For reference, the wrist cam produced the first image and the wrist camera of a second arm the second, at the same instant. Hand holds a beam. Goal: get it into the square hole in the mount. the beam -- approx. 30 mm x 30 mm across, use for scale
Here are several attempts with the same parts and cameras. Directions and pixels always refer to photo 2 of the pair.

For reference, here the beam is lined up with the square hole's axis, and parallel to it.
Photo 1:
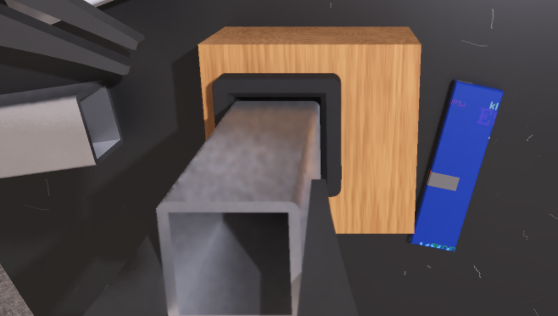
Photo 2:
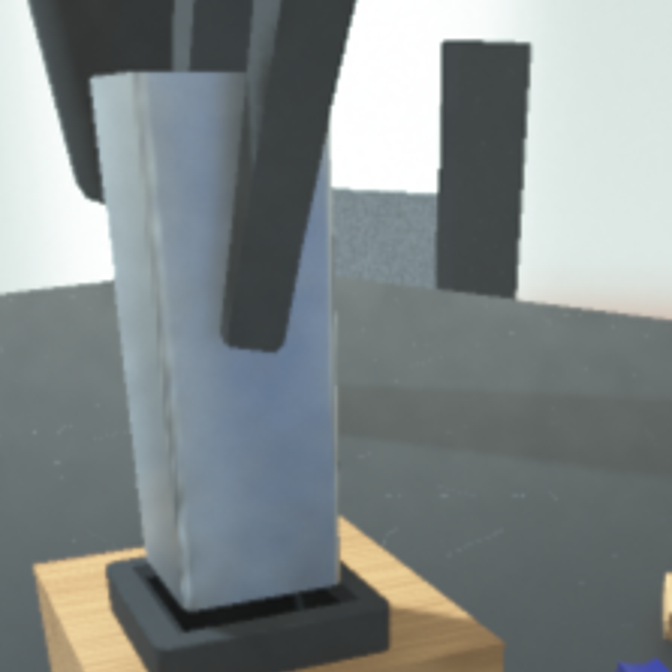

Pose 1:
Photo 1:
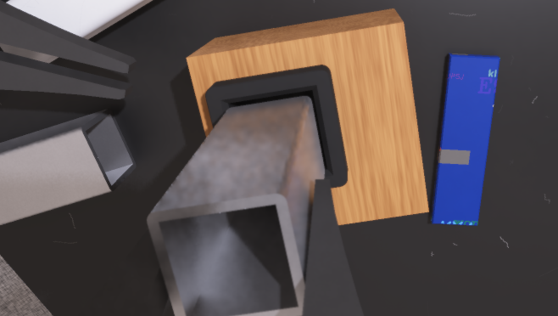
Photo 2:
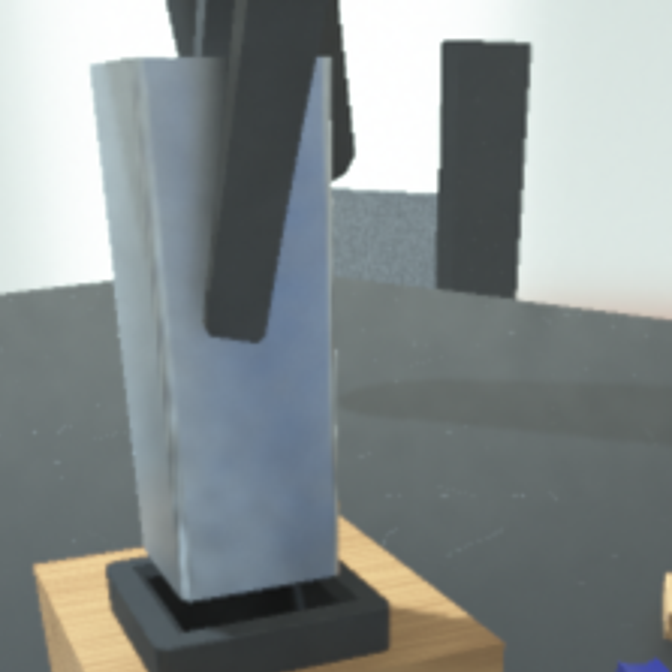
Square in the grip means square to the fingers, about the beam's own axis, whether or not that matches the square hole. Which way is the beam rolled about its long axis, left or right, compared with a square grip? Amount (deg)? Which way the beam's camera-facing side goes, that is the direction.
right, 9.3°
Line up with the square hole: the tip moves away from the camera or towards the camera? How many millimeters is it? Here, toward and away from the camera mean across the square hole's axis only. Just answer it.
away, 0.1 mm
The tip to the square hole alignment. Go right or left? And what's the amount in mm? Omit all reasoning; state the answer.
right, 0.2 mm
